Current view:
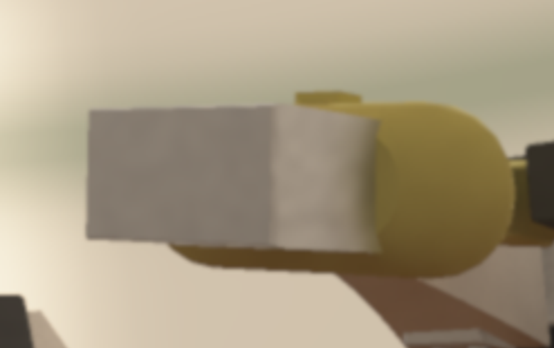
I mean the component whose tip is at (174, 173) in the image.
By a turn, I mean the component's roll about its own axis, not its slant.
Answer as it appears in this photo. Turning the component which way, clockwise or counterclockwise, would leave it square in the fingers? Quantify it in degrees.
counterclockwise, 7°
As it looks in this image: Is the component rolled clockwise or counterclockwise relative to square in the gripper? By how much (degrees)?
clockwise, 7°
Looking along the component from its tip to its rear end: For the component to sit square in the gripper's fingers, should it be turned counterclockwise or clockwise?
counterclockwise
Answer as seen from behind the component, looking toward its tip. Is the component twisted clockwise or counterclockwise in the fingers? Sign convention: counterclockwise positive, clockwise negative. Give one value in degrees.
7
